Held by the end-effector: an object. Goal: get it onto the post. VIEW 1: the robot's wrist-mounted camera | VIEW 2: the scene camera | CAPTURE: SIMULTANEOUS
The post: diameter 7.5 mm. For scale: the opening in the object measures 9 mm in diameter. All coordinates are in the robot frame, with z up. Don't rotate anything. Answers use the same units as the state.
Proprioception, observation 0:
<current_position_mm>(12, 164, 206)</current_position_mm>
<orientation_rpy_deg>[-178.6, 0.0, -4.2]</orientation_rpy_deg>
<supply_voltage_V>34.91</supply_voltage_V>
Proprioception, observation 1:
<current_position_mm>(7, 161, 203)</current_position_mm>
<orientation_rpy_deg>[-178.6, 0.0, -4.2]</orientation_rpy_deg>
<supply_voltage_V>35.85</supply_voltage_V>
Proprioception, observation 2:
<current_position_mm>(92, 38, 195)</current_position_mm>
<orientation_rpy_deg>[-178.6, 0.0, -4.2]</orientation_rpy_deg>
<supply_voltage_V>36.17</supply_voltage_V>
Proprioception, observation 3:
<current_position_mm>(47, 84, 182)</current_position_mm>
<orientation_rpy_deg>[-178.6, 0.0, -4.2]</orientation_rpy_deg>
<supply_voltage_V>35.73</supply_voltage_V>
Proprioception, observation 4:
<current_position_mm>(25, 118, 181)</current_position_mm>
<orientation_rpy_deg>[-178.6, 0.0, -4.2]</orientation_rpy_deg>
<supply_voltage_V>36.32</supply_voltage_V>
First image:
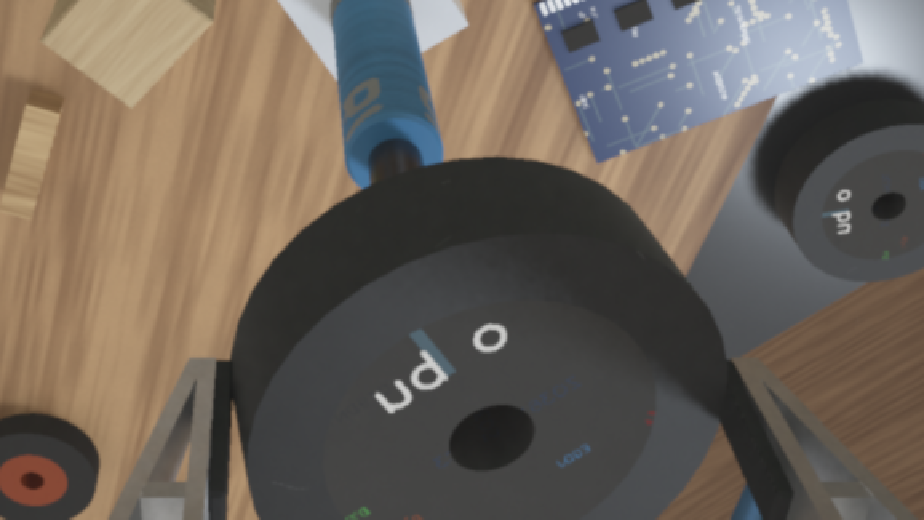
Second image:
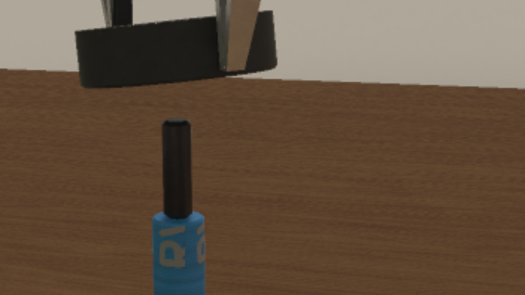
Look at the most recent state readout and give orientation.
[-178.6, 0.0, -4.2]

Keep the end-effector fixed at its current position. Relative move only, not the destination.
(0, 0, 0)

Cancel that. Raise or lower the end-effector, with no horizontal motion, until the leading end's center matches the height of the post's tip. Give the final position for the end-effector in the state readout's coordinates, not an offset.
(25, 118, 171)
